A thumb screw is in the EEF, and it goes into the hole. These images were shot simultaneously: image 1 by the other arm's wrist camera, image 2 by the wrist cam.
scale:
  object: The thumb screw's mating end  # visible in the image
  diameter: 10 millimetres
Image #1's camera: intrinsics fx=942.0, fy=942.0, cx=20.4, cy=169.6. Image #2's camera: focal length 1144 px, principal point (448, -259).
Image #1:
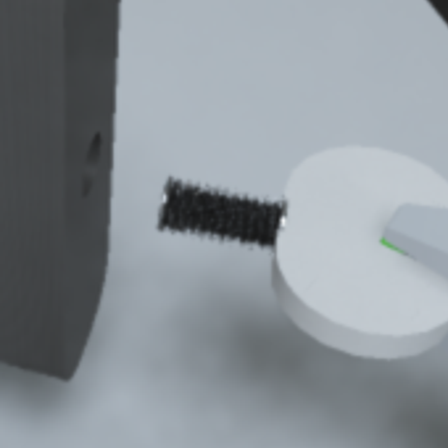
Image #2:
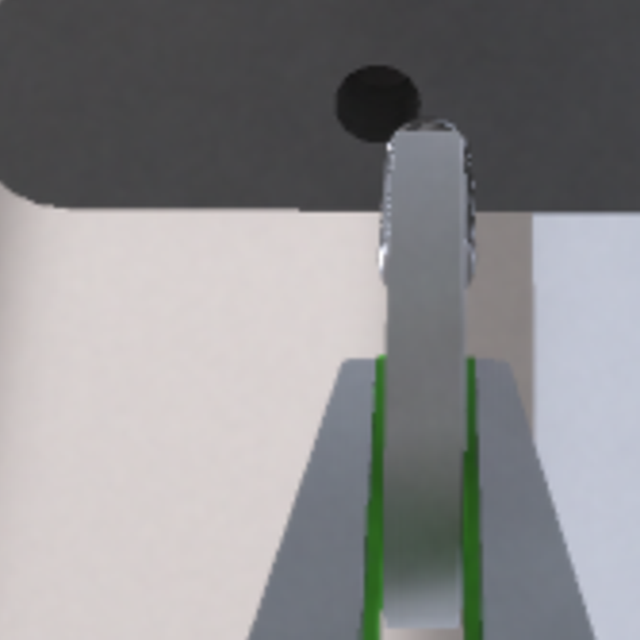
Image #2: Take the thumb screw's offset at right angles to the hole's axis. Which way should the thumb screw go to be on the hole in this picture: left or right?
left
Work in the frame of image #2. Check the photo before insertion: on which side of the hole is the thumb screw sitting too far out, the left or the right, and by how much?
The right, 6.4 mm
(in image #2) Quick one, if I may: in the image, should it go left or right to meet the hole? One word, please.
left
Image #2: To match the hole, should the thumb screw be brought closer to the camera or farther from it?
Farther
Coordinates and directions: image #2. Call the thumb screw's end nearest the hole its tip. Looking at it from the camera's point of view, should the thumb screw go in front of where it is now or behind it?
behind
